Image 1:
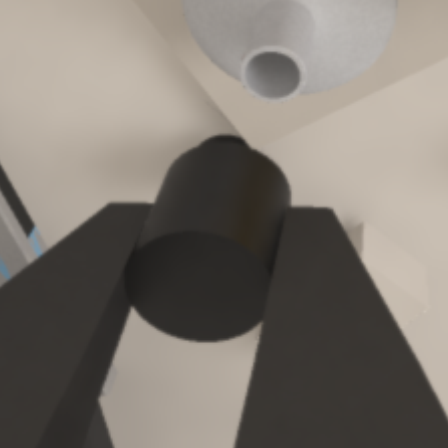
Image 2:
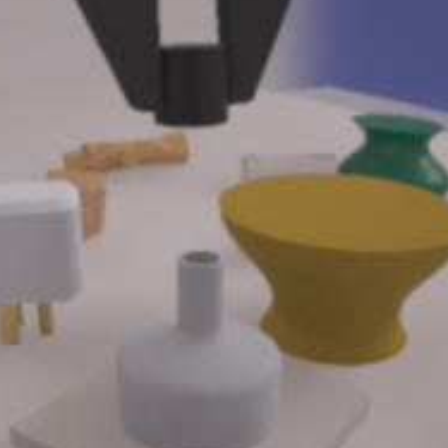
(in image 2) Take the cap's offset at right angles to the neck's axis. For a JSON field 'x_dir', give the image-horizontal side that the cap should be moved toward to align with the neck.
right

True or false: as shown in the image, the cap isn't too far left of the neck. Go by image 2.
False

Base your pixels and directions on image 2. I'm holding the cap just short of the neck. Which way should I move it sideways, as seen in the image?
Right.

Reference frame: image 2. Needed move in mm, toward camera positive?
0.8 mm
